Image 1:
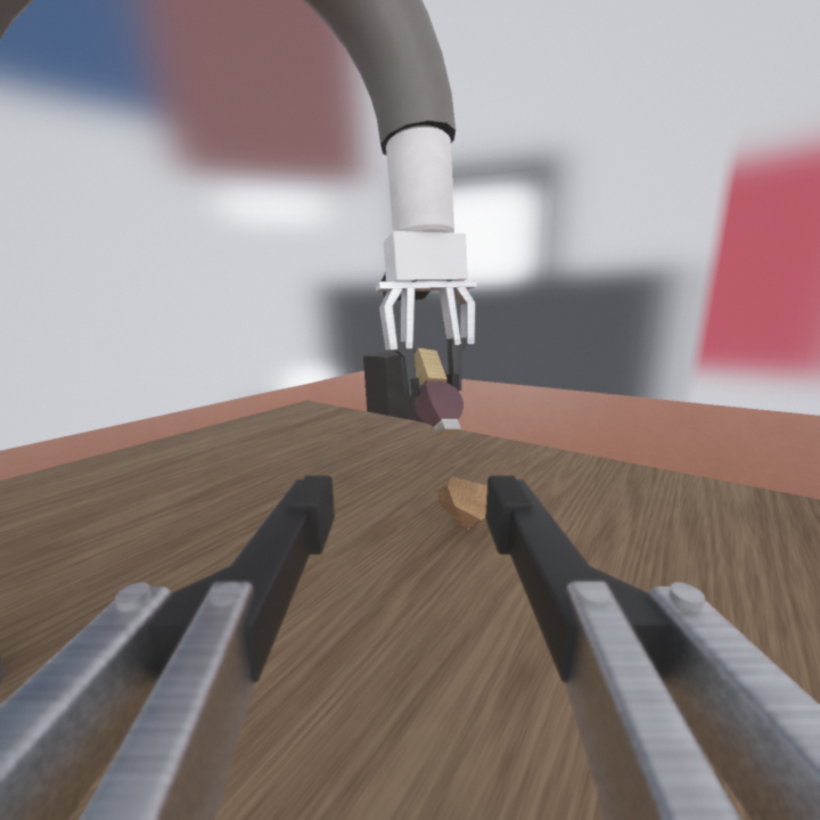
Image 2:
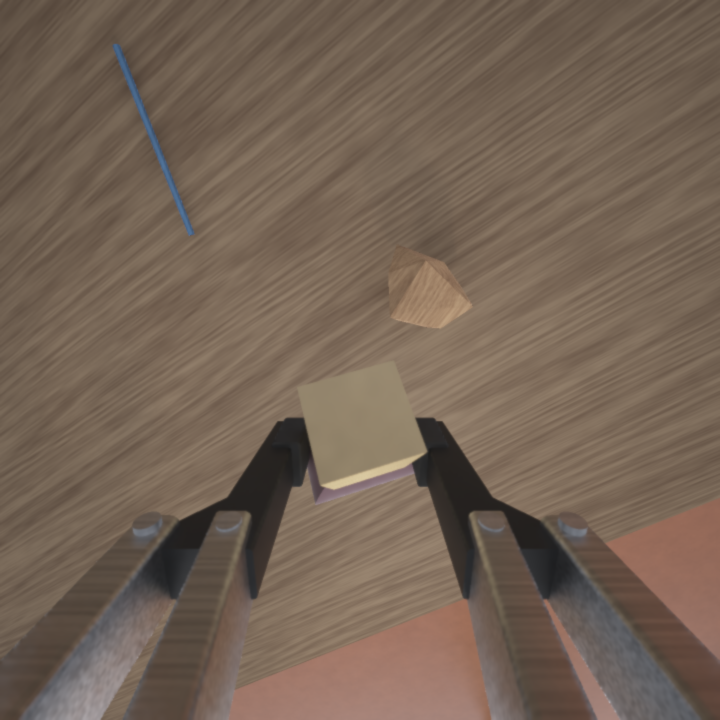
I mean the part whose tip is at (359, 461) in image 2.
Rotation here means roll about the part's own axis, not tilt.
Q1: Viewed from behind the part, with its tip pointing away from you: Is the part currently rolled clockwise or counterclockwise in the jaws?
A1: Counterclockwise
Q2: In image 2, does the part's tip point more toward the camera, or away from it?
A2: Away
